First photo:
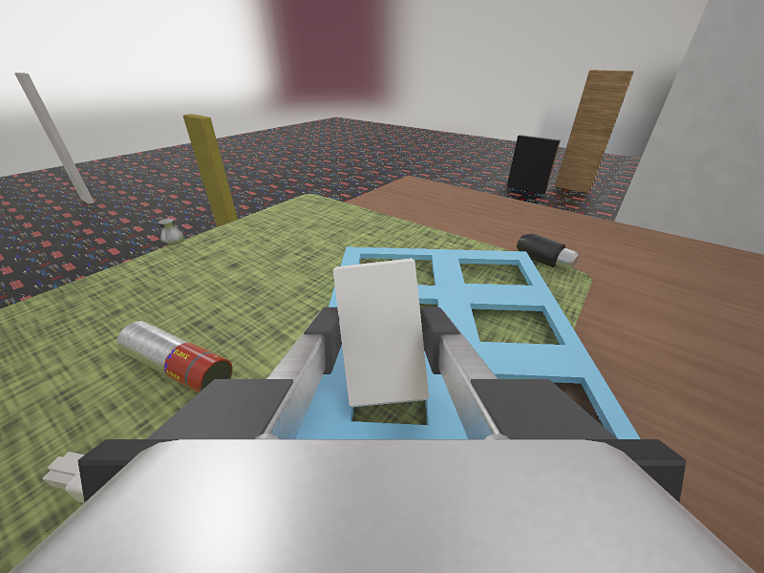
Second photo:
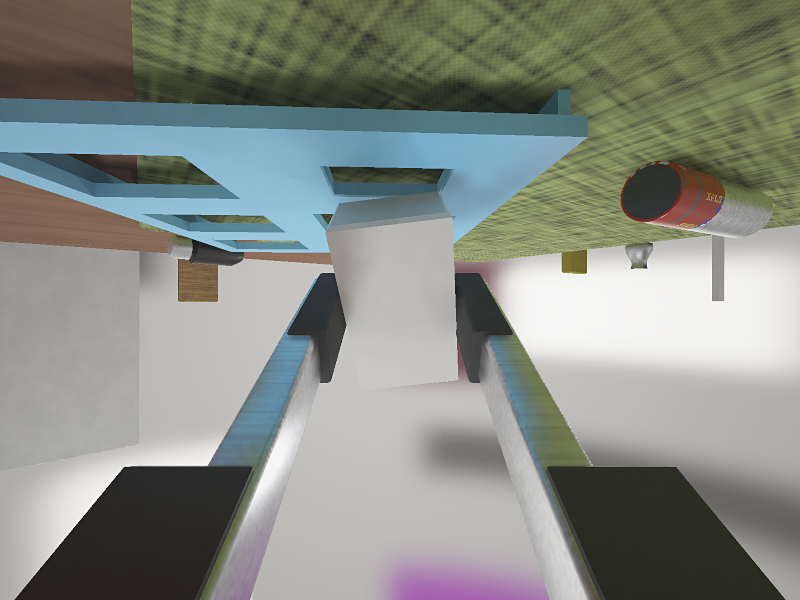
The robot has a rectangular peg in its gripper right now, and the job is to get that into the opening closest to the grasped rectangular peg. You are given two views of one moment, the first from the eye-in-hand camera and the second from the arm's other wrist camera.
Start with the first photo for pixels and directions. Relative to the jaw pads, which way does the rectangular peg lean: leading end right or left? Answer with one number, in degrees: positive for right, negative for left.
6
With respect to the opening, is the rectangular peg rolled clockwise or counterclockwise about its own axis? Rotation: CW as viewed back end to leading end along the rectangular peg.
Counterclockwise
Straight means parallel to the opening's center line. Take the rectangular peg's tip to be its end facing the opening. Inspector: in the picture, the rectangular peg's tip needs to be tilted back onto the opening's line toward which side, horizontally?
Left
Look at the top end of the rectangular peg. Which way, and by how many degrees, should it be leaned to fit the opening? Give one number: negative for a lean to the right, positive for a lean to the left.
-7°
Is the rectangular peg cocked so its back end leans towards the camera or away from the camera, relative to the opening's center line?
Away
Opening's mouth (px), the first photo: (390, 398)
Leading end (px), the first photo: (389, 393)
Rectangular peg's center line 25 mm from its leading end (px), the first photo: (383, 341)
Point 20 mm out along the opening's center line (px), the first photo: (390, 371)
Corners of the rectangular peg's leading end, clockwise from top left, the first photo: (358, 387), (421, 381), (426, 400), (352, 407)
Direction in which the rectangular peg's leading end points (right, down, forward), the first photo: [0.11, 0.99, 0.07]
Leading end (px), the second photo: (387, 207)
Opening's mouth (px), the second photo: (386, 184)
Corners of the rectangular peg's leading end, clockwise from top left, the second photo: (339, 203), (436, 191), (447, 212), (329, 226)
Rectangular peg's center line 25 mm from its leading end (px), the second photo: (397, 279)
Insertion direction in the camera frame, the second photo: [0.00, -1.00, 0.00]
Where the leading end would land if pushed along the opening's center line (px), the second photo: (387, 181)
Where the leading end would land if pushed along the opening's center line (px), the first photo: (389, 403)
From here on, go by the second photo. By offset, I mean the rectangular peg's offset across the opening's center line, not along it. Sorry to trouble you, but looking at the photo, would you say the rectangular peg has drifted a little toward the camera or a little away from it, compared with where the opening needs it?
toward
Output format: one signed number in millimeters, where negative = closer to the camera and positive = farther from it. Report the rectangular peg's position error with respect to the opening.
-3.1
